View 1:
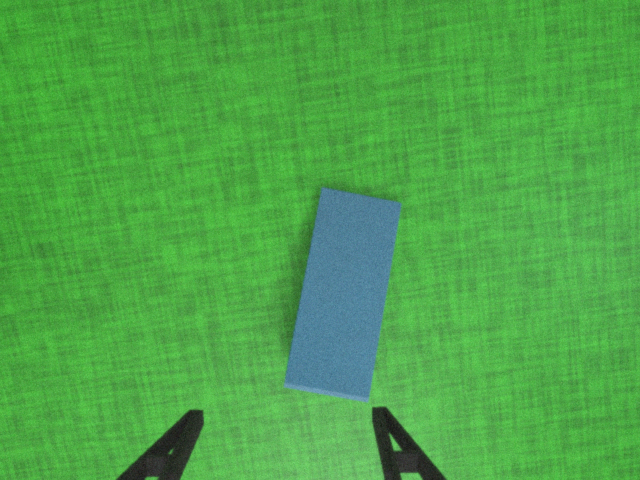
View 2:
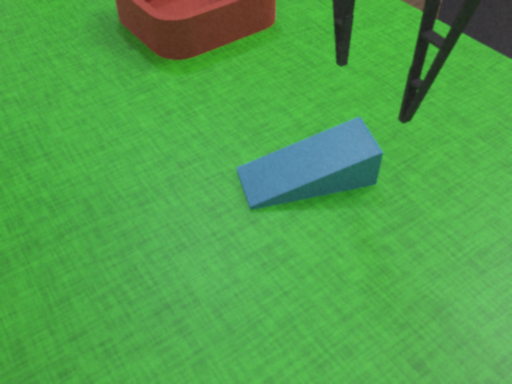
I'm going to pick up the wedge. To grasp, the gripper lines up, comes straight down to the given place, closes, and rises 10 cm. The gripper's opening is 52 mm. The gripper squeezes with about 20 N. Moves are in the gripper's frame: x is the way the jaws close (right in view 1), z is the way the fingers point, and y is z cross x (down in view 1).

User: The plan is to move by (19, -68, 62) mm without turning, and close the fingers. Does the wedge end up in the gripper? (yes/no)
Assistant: no

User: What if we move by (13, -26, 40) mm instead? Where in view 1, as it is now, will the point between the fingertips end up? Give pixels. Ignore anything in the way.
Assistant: (326, 296)

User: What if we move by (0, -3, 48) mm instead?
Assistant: (294, 347)

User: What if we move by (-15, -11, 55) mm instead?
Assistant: (260, 323)

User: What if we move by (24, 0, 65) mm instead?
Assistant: (350, 337)
